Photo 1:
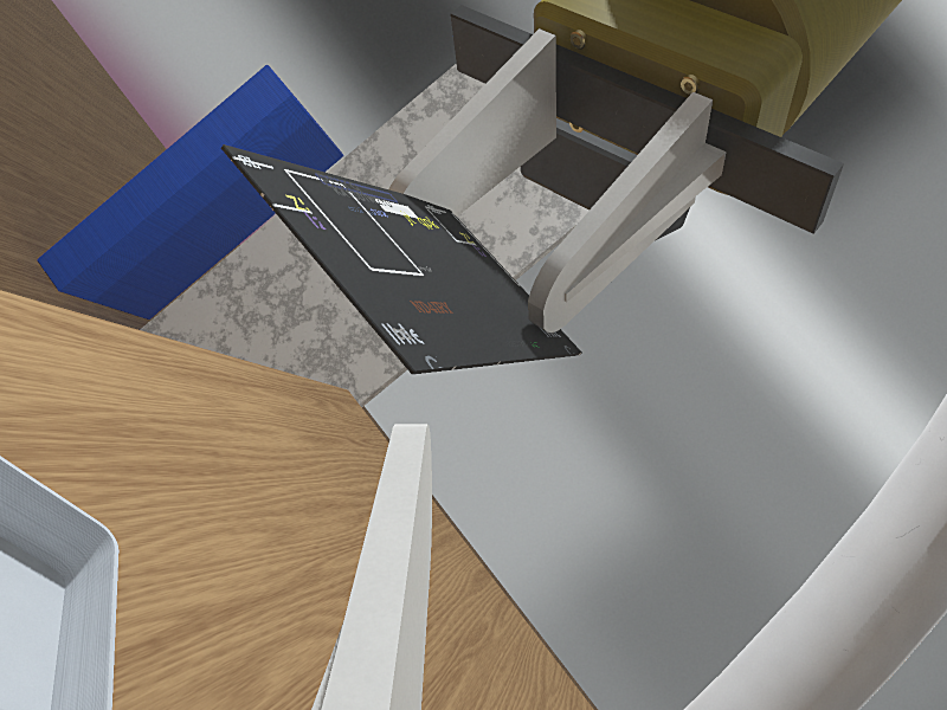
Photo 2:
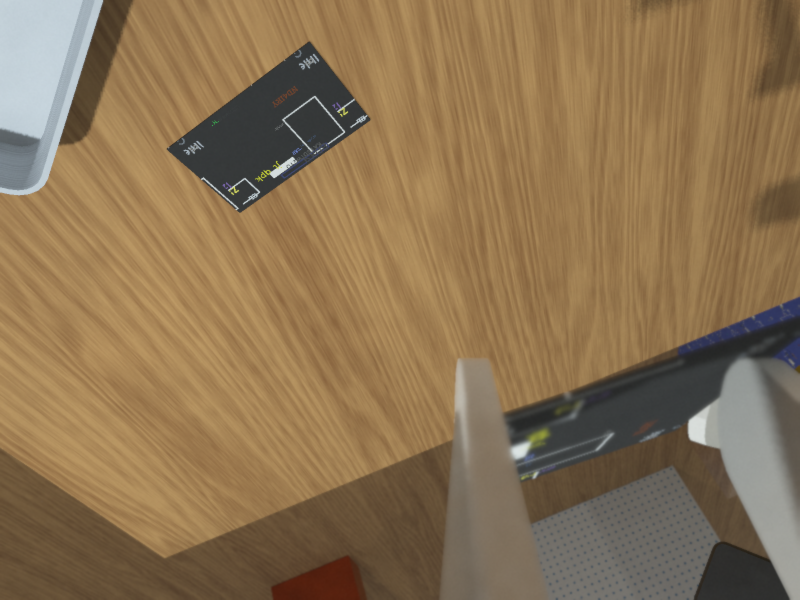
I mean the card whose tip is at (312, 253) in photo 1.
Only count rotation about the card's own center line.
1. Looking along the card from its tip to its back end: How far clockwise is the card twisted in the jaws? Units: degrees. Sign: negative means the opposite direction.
17
